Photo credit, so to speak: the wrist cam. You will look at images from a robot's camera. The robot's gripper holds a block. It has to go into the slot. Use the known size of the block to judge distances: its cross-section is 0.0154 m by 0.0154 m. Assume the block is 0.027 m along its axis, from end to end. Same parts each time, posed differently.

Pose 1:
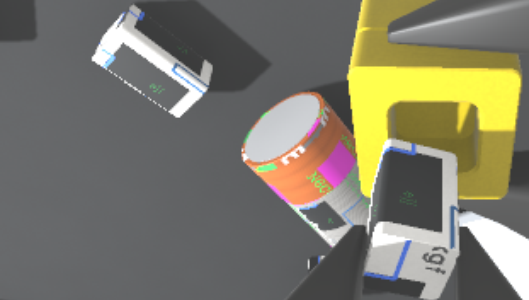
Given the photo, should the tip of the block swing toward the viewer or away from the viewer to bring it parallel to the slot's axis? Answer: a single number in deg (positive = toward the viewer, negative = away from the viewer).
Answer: 0.4
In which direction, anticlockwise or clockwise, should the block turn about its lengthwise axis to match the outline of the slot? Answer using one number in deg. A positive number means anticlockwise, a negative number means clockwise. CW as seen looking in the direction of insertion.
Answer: 15.8
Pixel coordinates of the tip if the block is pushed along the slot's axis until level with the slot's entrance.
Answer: (414, 165)

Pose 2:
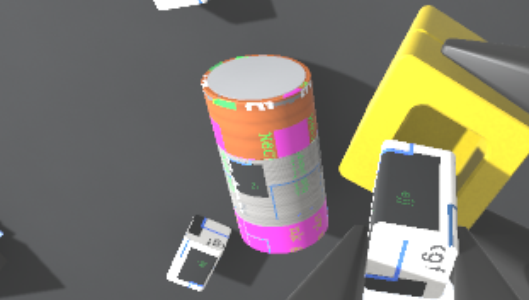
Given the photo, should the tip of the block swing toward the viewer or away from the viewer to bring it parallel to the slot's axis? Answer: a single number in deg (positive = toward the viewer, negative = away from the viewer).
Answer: -6.6
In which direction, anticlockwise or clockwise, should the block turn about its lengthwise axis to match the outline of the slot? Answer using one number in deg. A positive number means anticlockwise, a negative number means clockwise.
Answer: -16.4
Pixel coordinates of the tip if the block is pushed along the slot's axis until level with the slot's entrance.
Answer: (416, 163)

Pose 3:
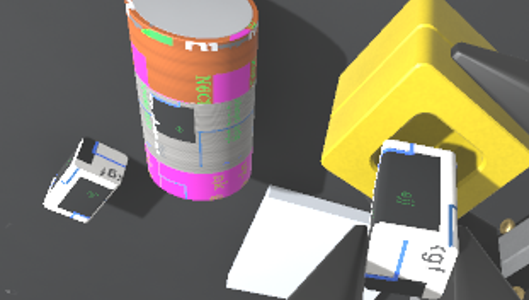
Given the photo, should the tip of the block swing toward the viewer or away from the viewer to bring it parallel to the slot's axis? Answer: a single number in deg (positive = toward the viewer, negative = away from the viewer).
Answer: 0.0
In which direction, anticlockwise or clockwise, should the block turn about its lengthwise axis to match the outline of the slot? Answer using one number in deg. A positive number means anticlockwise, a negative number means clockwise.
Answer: -30.3
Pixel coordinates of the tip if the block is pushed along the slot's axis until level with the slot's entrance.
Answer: (414, 172)

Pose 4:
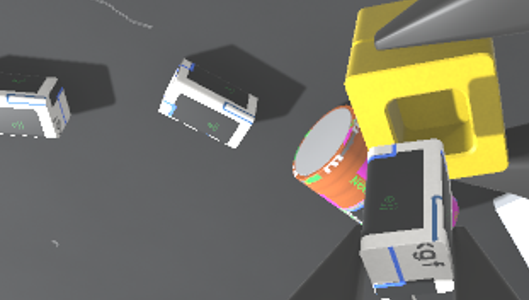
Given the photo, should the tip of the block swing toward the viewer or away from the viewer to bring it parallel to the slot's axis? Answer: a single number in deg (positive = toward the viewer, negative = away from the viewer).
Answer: -2.5
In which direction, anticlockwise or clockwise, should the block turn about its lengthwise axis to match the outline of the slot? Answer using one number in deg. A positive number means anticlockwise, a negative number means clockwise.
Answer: 2.5
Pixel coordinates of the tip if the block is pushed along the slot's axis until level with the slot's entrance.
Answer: (413, 121)

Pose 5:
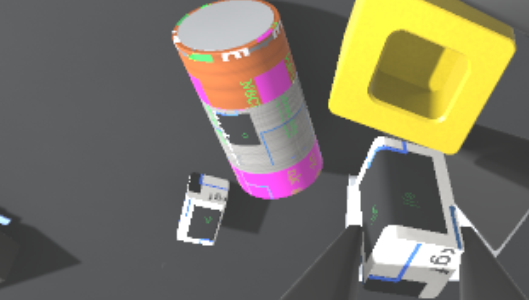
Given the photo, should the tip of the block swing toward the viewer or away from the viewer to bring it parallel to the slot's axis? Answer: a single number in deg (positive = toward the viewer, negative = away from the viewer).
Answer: -2.5
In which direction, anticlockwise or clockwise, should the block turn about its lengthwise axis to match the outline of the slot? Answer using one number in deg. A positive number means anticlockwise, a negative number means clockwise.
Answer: 0.3
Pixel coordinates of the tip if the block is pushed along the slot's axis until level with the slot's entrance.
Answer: (403, 116)

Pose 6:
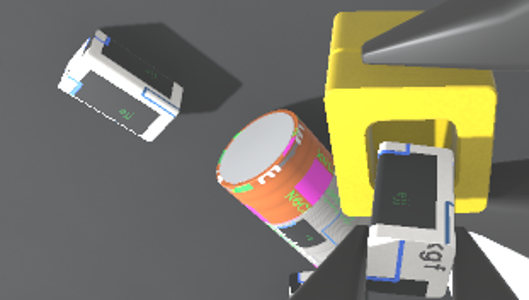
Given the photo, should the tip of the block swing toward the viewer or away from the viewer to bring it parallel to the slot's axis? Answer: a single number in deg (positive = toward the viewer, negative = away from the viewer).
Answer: 0.0
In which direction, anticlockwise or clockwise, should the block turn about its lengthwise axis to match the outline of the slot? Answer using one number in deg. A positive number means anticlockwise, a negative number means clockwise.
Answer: 7.4
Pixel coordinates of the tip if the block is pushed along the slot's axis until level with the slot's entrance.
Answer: (413, 171)
